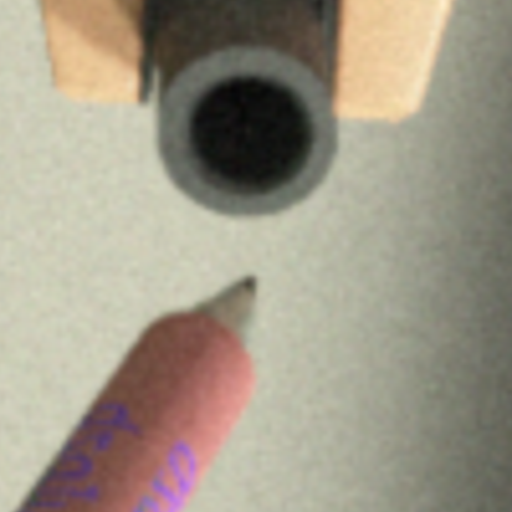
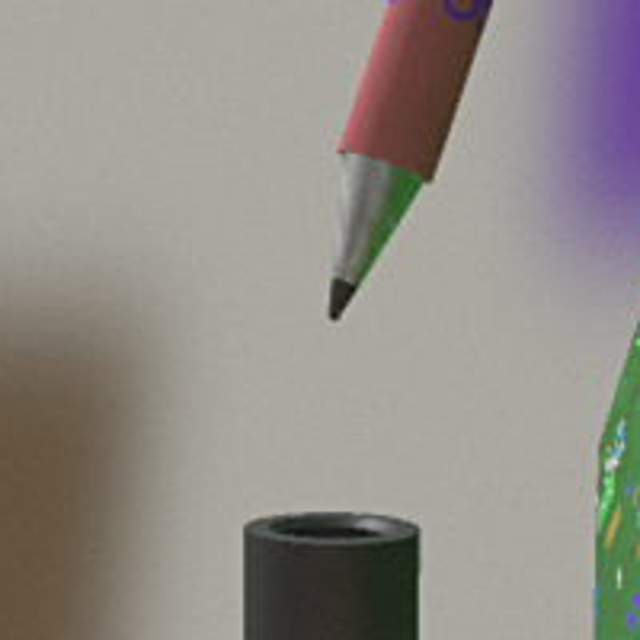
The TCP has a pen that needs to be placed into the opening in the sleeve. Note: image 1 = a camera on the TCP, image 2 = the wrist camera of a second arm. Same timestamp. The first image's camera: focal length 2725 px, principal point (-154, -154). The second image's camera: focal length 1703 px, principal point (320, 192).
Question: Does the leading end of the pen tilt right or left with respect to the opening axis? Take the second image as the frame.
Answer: Left
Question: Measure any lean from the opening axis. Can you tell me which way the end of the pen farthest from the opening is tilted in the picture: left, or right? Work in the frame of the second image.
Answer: Right
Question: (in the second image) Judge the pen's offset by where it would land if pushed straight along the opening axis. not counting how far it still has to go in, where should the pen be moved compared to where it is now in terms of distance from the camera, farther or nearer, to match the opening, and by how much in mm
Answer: nearer, 4.9 mm
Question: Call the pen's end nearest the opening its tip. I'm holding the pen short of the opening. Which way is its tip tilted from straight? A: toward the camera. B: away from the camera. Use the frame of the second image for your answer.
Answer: A
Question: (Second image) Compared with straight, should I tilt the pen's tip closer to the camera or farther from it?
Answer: Farther from the camera.
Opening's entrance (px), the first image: (246, 133)
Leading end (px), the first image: (251, 279)
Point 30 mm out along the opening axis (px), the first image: (263, 300)
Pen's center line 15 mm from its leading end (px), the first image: (185, 381)
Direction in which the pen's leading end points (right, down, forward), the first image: [0.42, -0.30, 0.86]
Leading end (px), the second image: (332, 320)
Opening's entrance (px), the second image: (332, 527)
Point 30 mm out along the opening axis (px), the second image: (335, 137)
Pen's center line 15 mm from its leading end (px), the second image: (392, 144)
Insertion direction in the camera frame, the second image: [-0.01, 1.00, -0.02]
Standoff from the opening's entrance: 15.6 mm
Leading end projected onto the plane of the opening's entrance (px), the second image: (330, 516)
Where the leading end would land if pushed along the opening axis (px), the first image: (244, 195)
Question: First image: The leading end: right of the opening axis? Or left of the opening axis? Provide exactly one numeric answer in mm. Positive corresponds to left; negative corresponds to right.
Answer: 0.6
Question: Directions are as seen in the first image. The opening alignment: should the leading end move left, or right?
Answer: Right
